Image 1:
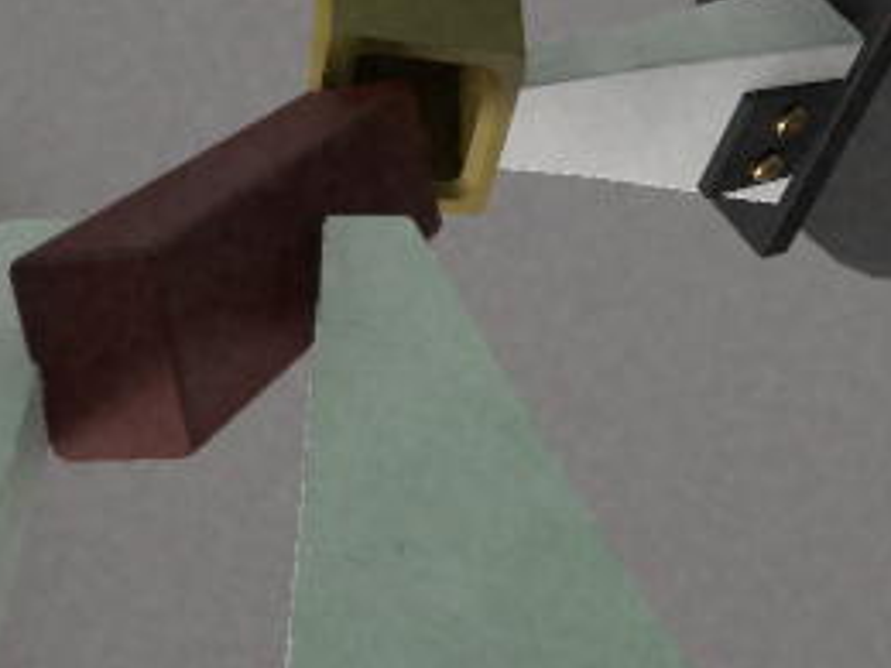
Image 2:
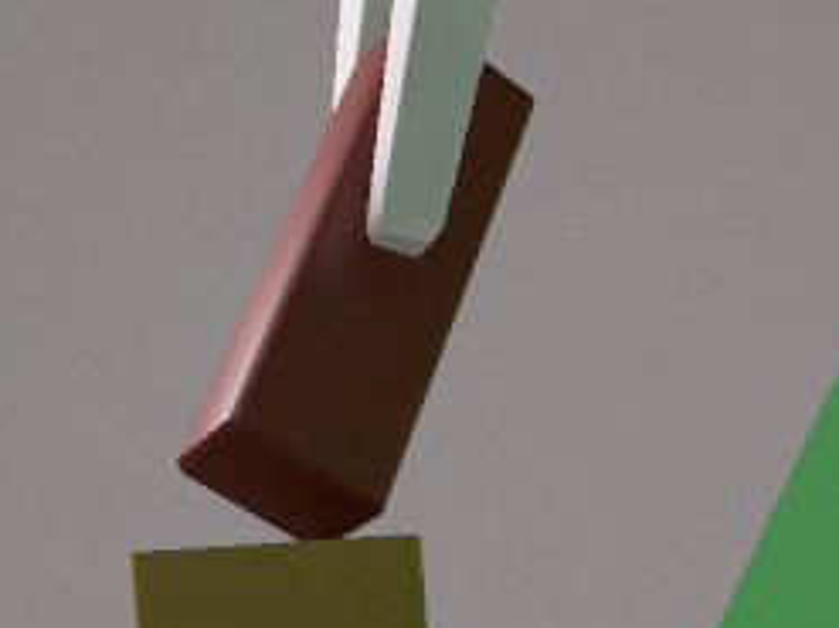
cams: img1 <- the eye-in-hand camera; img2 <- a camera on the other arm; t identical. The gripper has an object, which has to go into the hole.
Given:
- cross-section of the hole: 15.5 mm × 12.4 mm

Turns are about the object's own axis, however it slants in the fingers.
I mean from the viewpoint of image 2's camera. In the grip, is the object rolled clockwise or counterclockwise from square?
clockwise
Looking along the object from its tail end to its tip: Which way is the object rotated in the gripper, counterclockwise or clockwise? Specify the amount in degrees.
counterclockwise, 11°
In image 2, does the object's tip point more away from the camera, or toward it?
toward
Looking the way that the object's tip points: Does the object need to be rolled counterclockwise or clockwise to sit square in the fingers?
clockwise
